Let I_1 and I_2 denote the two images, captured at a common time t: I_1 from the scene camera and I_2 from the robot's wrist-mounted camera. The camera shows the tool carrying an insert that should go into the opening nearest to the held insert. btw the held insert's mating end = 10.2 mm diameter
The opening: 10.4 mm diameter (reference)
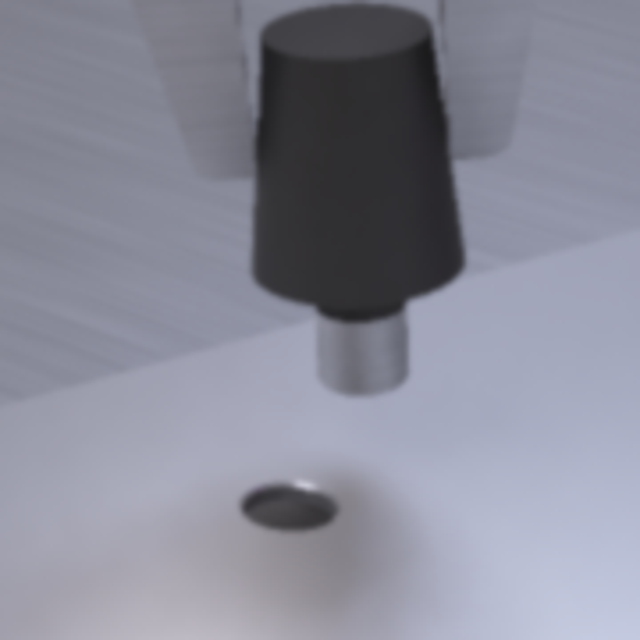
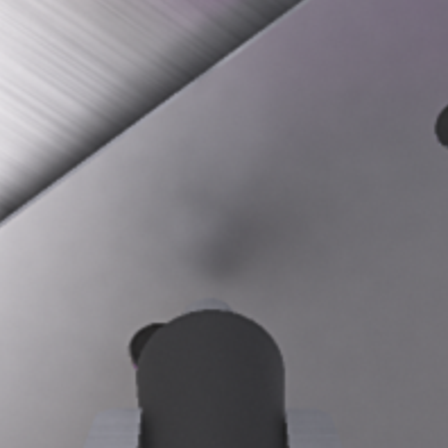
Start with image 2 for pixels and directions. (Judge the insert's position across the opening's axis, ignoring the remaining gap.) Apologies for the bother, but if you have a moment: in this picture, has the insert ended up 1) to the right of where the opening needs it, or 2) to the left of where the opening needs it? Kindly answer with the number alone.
1

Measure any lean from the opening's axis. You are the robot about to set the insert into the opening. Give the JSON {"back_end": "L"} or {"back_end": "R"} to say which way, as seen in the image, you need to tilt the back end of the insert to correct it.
{"back_end": "R"}

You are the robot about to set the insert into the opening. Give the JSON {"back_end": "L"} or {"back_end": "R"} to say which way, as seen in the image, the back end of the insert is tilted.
{"back_end": "L"}

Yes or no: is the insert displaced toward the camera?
Yes
